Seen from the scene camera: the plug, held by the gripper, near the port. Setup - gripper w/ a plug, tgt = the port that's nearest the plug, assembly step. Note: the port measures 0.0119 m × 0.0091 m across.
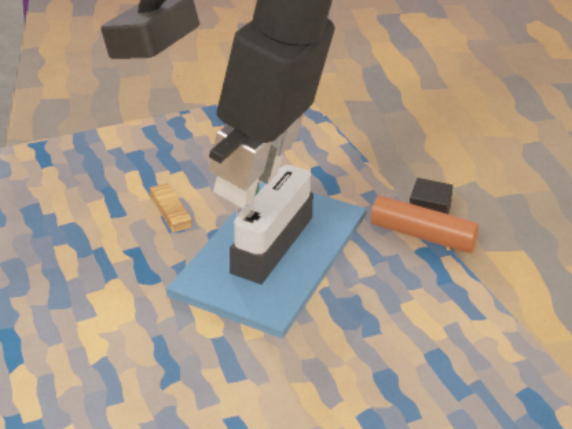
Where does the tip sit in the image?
x=245, y=213
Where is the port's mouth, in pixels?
x=251, y=216
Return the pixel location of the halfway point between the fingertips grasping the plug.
x=246, y=182
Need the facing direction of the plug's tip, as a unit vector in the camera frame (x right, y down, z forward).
[-0.03, 0.93, 0.37]
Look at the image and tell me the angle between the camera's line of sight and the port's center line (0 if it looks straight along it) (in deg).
54
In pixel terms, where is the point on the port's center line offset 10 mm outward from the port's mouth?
x=252, y=204
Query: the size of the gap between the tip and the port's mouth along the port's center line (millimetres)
4
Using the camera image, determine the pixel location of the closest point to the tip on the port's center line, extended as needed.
x=251, y=211
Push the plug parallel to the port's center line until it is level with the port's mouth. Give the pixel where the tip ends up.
x=245, y=218
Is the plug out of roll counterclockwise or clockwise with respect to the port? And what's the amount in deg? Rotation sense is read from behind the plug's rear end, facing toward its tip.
Can't tell exactly from this view: somewhere between 9 degrees clockwise and 22 degrees counterclockwise. A closer look or another angle would help.
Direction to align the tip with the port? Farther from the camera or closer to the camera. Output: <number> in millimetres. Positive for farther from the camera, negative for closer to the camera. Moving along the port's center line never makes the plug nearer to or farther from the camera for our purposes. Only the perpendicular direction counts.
2
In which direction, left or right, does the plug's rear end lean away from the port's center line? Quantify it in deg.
0 degrees
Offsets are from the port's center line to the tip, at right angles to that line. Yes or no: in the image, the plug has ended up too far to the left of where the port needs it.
Yes
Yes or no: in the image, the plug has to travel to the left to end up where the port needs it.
No
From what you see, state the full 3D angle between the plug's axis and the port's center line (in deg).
0
